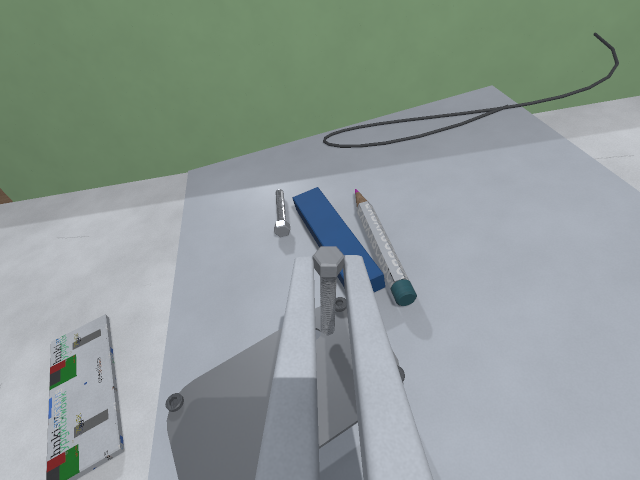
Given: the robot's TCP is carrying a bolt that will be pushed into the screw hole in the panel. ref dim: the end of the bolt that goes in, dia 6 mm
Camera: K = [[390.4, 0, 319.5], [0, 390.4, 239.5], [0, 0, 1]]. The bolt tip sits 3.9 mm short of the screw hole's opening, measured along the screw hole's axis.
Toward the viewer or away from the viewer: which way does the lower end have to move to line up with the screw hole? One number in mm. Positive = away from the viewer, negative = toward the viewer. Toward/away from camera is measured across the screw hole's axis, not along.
3.1

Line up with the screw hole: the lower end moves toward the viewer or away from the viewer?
Away

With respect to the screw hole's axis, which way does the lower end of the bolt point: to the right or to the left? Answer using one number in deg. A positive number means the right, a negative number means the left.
-11

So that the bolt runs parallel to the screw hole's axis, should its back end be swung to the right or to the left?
Left
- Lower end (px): [327, 329]
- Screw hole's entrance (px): [313, 334]
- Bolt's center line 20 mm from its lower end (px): [327, 299]
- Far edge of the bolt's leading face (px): [325, 323]
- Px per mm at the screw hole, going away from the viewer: 2.0
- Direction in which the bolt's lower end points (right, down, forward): [0.00, 0.73, 0.68]
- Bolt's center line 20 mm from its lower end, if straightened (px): [317, 300]
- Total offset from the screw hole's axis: 6.9 mm
